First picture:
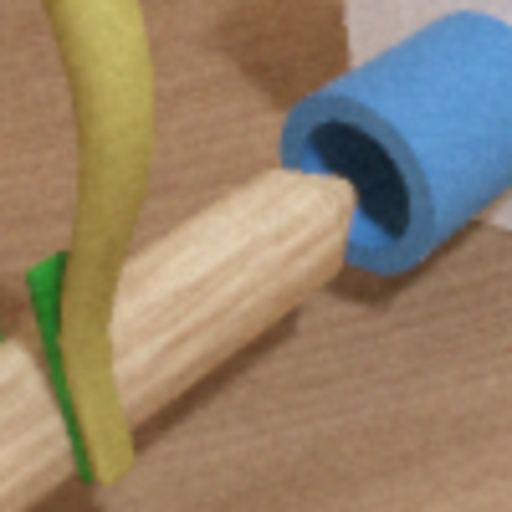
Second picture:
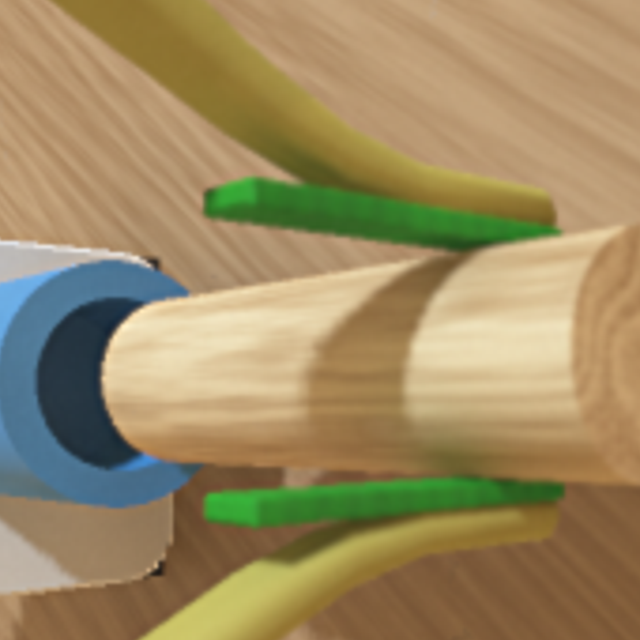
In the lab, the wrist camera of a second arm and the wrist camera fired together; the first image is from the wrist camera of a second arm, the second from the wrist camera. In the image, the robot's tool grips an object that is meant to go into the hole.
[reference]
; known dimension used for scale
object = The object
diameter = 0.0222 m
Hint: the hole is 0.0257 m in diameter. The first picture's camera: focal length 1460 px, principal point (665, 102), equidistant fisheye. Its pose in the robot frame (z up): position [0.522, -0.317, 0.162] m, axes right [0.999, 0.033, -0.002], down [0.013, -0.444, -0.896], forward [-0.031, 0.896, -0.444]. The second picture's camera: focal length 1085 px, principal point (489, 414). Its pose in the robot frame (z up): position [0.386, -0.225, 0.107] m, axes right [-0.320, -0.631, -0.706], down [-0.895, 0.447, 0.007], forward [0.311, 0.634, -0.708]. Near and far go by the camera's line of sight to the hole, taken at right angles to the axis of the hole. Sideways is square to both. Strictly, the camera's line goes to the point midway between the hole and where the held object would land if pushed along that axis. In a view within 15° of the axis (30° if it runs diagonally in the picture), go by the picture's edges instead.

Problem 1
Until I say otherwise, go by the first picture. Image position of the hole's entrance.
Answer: (354, 185)

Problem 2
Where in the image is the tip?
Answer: (342, 193)

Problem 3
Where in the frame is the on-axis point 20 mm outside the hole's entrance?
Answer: (283, 235)

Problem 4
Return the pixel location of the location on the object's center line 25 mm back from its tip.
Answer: (250, 258)

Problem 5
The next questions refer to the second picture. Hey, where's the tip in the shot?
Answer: (133, 383)

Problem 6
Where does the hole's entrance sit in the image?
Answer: (122, 384)

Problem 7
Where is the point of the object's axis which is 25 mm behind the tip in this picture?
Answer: (226, 378)

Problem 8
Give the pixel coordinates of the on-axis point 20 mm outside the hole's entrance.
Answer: (192, 380)

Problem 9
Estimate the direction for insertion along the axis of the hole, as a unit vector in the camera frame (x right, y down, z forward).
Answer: [-0.71, 0.01, 0.71]

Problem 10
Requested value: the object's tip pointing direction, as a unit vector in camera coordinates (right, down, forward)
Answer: [-0.71, 0.01, 0.71]

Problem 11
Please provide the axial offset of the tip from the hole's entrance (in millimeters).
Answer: 3.5 mm

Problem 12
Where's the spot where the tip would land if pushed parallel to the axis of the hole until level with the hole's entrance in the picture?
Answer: (122, 384)

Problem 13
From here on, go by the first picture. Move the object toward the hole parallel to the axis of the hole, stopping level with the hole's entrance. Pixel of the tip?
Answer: (354, 185)

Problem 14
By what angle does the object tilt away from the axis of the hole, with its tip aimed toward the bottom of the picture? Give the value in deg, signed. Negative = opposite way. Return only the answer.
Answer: 0

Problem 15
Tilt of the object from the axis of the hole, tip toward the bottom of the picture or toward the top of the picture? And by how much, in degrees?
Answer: 0 degrees
